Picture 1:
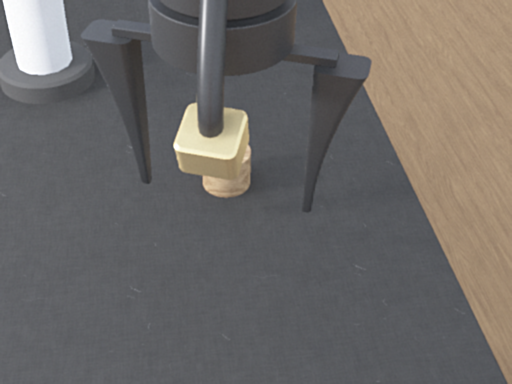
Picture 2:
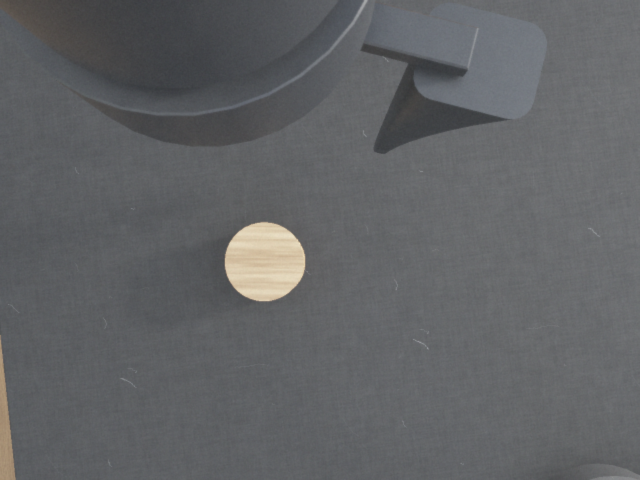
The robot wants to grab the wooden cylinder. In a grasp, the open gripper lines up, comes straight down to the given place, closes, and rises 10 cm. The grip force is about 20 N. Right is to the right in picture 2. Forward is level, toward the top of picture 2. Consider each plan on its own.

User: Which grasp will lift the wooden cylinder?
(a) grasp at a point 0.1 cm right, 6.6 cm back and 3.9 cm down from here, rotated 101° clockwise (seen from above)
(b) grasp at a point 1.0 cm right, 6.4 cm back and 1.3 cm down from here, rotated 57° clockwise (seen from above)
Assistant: (a)
